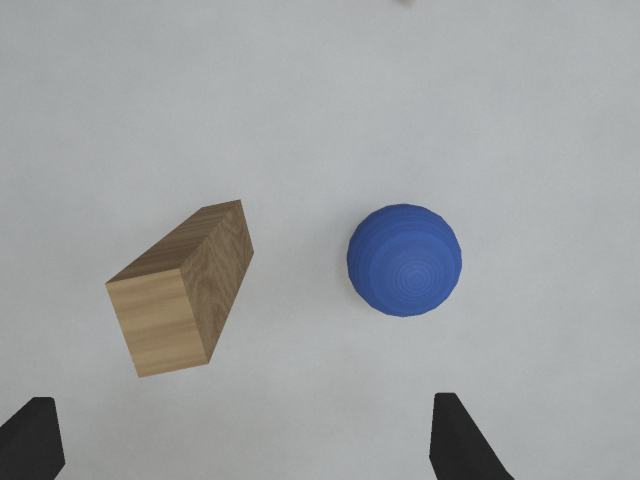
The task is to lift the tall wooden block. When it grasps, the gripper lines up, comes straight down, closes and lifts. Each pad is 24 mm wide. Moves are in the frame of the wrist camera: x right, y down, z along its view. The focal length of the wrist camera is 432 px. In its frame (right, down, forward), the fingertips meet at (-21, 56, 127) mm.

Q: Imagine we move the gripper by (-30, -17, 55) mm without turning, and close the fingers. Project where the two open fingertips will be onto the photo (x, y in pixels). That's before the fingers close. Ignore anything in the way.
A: (67, 332) and (328, 330)

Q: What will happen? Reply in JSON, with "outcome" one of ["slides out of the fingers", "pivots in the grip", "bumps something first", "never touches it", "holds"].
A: {"outcome": "holds"}

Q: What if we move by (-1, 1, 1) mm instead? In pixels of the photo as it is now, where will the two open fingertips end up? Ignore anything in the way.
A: (57, 434) and (426, 429)

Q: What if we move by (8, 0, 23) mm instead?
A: (123, 401) and (436, 398)
